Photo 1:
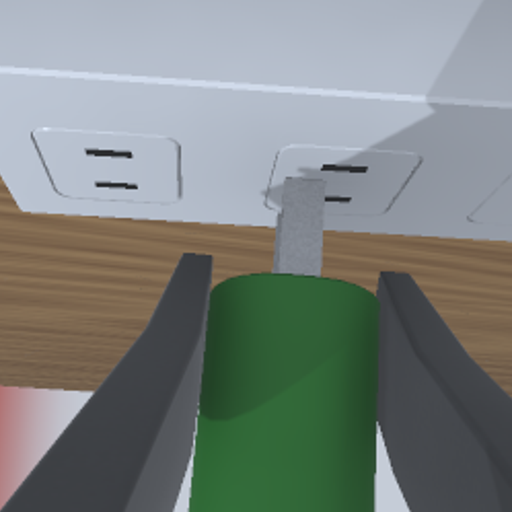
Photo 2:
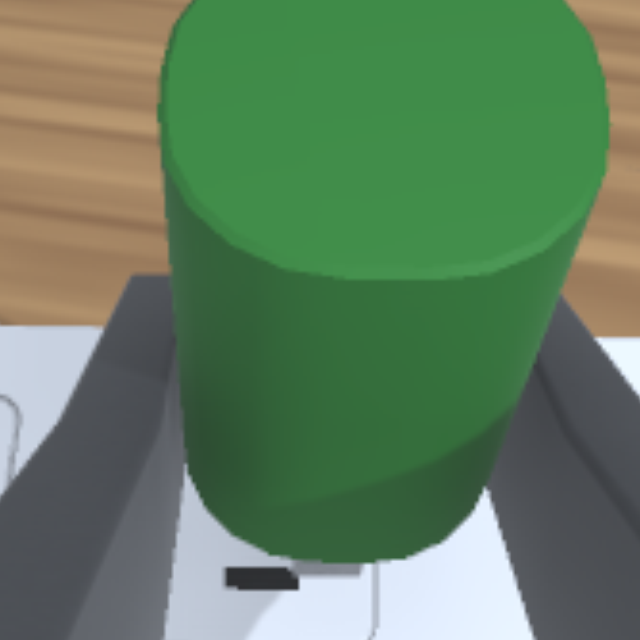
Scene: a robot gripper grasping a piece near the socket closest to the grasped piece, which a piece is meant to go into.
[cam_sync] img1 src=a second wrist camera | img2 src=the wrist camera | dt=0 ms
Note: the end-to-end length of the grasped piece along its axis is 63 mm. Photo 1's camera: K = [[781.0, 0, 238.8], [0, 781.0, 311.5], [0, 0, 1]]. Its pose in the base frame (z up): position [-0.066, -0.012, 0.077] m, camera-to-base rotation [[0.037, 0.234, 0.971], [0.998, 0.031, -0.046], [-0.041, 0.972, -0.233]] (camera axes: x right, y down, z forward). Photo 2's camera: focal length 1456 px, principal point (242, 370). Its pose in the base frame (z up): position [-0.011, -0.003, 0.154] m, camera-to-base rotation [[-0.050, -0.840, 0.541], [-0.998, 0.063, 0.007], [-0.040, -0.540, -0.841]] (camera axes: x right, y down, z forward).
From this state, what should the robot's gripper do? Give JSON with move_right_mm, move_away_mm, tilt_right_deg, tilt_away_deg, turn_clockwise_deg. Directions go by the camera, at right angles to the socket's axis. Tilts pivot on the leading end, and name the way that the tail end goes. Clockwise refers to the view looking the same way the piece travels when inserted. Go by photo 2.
{"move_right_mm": -6.1, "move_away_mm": 0.3, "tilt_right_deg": -2, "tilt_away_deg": 5, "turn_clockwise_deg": 1}
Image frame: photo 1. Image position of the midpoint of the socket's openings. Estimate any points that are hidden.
(337, 184)
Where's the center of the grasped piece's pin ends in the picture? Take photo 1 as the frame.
(300, 198)
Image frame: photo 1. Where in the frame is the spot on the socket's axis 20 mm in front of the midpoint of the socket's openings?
(335, 302)
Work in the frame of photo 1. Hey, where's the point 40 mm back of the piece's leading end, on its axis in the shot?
(284, 443)
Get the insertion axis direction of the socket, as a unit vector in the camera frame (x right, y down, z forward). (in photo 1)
[0.04, -0.97, 0.23]
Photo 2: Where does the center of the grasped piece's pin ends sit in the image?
(326, 507)
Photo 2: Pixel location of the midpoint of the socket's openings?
(264, 519)
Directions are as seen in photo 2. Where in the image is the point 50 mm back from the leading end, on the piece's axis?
(366, 217)
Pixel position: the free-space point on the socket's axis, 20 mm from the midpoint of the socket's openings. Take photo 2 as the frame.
(257, 414)
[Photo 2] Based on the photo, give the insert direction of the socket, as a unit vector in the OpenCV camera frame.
[0.04, 0.54, 0.84]
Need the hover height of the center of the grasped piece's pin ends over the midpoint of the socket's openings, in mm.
2.8 mm
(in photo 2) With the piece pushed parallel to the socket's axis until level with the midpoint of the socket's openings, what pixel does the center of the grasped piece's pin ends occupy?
(326, 521)
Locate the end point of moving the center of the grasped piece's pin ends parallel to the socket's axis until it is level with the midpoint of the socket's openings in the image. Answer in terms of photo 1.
(300, 182)
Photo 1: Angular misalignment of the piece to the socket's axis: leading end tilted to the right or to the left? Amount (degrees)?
Right, 1.8°
